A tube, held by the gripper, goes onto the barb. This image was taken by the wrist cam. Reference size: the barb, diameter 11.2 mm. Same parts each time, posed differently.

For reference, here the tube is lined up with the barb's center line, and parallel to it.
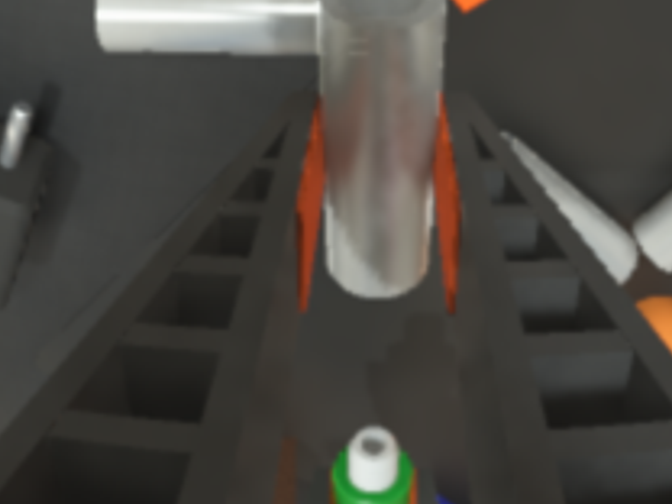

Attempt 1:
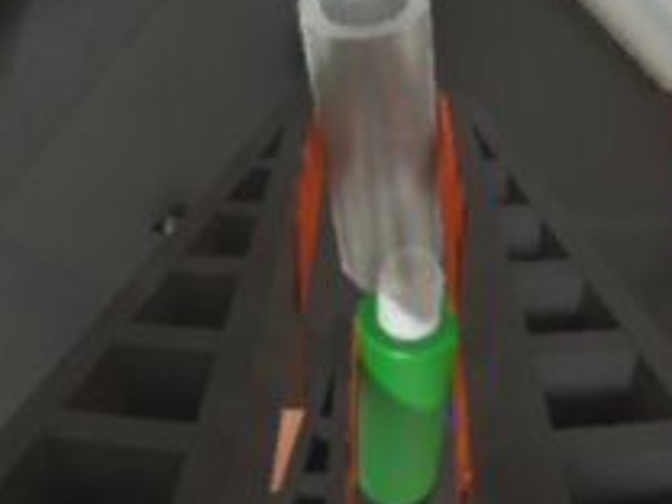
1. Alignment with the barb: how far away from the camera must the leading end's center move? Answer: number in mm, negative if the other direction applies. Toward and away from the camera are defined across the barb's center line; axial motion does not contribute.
0

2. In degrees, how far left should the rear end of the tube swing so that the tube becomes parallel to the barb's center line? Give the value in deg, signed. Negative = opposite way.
-5.0
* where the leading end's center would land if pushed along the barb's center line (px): (391, 268)
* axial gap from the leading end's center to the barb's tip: 3 mm

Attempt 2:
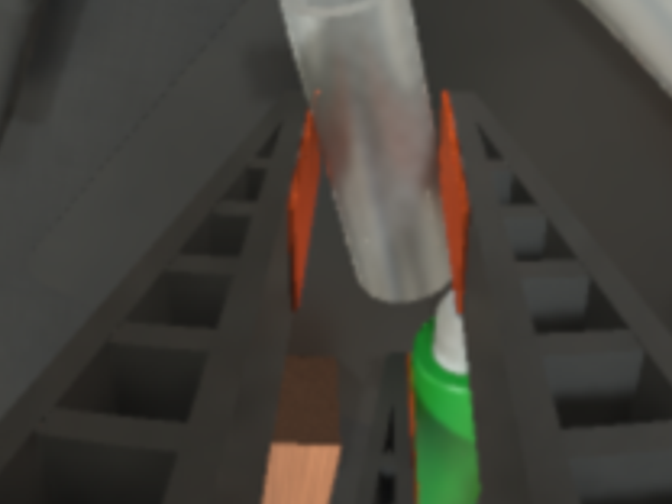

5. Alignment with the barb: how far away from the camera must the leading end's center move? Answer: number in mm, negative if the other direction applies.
2

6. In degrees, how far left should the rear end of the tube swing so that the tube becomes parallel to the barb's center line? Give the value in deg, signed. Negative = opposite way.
-11.6
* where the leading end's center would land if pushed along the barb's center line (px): (405, 306)
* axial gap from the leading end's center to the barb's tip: 11 mm

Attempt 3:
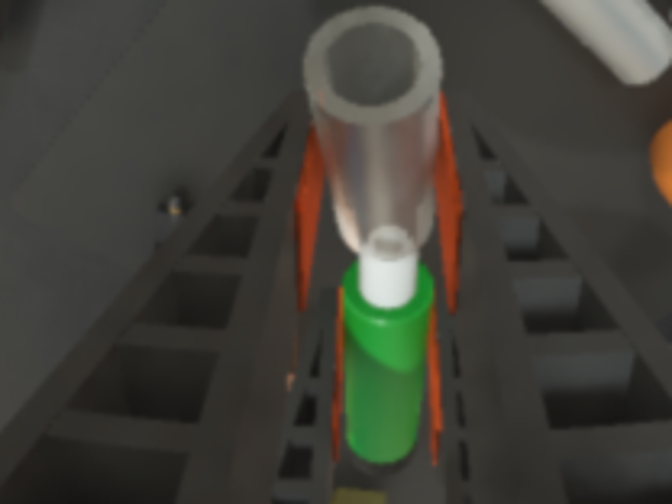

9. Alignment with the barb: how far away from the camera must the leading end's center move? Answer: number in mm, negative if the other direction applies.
6

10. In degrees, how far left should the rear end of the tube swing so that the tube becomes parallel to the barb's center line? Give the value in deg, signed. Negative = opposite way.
-2.3
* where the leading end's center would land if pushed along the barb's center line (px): (384, 269)
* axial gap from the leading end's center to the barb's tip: 16 mm

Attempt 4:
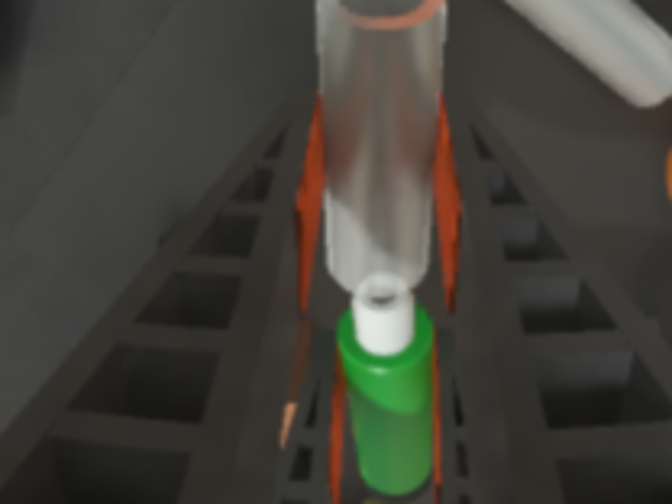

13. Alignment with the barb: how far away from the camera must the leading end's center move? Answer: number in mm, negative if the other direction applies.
4

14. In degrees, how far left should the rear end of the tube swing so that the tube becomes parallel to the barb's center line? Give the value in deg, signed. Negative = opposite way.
3.6
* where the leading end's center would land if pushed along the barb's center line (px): (382, 312)
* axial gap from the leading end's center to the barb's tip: 17 mm

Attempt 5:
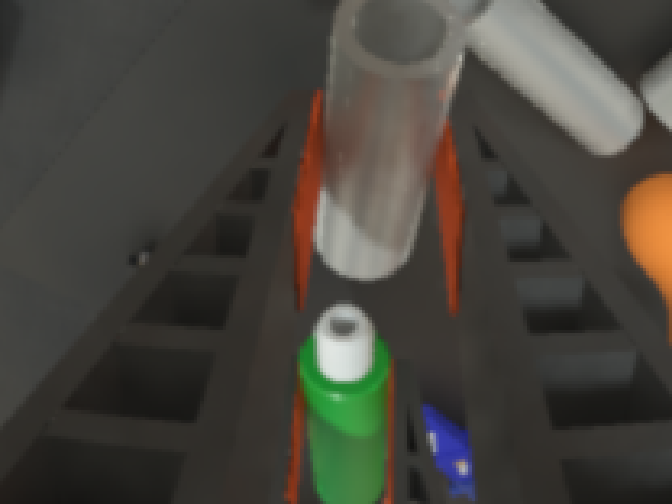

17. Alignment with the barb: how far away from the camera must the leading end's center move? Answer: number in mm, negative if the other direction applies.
-1

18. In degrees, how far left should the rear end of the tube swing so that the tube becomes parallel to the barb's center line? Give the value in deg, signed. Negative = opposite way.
4.9
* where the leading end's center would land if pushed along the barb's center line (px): (364, 320)
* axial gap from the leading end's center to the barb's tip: 27 mm

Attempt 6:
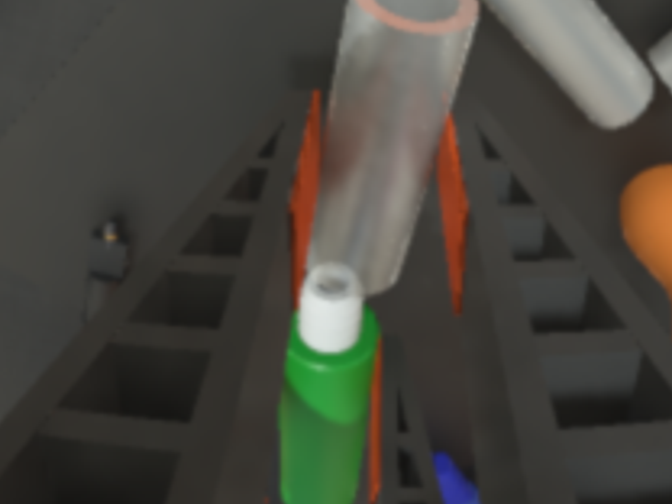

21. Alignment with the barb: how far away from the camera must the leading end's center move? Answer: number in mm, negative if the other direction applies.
2

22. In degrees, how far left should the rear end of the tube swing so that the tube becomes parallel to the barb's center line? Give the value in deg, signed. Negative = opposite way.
5.8
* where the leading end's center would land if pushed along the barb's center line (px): (348, 291)
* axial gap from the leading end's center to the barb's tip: 9 mm

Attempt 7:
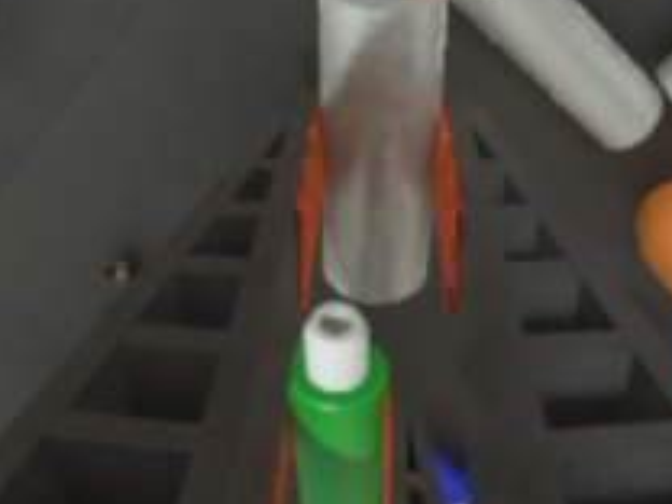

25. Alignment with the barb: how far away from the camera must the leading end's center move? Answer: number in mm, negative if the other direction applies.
-2

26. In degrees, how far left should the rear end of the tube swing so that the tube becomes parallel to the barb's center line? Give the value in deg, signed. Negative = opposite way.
0.3
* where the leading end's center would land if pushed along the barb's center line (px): (374, 314)
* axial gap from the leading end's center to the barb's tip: 13 mm
